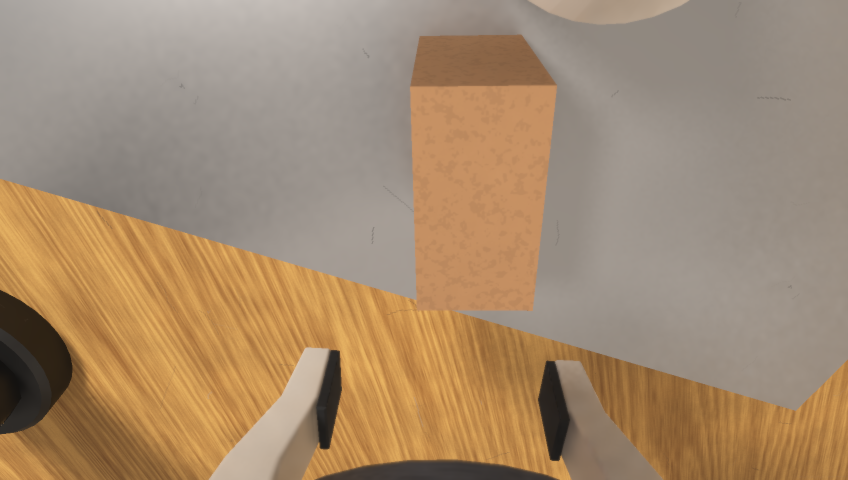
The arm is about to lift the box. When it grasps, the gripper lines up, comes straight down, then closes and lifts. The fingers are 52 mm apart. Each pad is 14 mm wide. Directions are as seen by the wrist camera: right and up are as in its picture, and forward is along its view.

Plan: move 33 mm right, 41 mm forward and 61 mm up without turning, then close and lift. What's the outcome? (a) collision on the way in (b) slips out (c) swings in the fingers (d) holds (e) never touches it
a

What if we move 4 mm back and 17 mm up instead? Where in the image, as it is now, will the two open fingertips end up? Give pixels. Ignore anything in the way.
(338, 307) and (545, 317)

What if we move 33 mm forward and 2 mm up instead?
(357, 340) and (518, 348)

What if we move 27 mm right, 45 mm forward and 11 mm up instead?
(438, 306) and (590, 313)

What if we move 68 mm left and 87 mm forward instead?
(211, 320) and (334, 326)

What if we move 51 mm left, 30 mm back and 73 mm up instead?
(68, 47) and (322, 59)

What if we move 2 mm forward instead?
(342, 367) and (539, 377)

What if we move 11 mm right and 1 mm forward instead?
(384, 369) and (583, 378)
